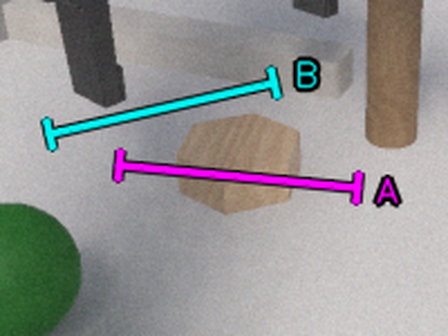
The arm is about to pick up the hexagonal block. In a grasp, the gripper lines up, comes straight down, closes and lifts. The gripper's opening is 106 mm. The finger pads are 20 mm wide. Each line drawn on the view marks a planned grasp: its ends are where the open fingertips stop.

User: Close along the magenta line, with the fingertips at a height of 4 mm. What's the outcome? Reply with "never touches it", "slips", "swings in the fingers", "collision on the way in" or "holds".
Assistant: holds
